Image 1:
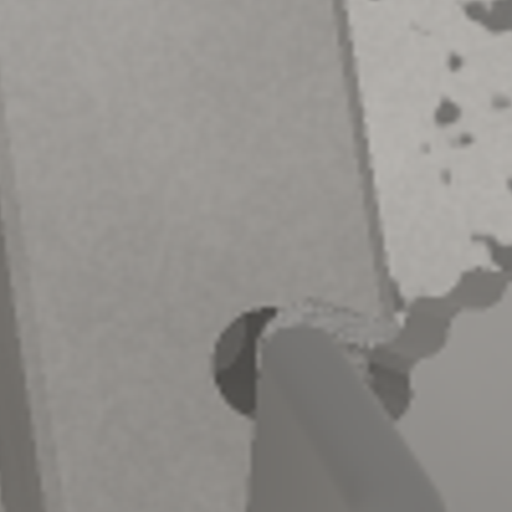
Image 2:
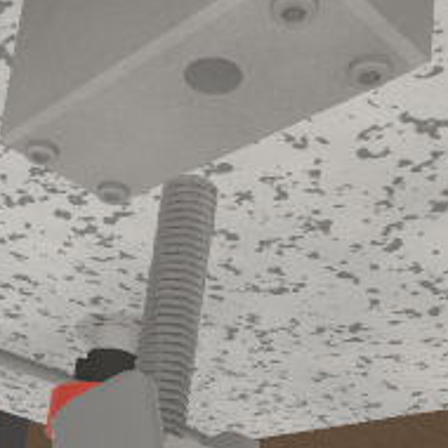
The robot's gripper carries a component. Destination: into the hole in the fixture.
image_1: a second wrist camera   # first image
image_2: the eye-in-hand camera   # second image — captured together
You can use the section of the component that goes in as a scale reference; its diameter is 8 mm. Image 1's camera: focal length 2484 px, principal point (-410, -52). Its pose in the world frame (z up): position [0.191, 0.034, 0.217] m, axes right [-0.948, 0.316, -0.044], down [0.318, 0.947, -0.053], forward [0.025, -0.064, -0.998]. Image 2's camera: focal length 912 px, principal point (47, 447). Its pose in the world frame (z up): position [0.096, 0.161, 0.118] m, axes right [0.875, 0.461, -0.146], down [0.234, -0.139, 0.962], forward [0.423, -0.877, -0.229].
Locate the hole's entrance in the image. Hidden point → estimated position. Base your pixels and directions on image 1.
(270, 365)
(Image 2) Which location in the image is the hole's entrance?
(212, 76)
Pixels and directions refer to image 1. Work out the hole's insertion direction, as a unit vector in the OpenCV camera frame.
[0.04, 0.05, 1.00]
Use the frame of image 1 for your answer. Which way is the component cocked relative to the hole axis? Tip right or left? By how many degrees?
Left, 3°
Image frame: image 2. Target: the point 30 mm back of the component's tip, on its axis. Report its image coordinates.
(160, 389)
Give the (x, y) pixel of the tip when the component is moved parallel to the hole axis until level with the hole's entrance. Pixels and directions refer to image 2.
(203, 85)
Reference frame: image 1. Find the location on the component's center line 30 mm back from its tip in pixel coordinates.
(475, 425)
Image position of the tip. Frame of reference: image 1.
(312, 358)
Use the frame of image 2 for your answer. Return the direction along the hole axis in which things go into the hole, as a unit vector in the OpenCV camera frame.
[0.15, -0.96, 0.23]
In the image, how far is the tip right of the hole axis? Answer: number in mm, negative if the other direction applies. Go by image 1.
-0.9
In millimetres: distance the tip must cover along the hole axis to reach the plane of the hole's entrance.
16.6 mm
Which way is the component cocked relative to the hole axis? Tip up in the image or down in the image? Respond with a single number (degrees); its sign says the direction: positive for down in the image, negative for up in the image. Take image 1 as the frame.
0
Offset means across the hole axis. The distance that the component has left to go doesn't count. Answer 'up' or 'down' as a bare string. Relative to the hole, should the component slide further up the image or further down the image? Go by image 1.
down
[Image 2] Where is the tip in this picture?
(190, 189)
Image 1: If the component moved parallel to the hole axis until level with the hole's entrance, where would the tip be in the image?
(256, 333)
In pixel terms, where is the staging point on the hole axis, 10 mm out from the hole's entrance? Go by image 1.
(303, 381)
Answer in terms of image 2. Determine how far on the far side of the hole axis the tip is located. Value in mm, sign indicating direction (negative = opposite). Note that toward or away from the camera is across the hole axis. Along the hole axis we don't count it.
+2.2
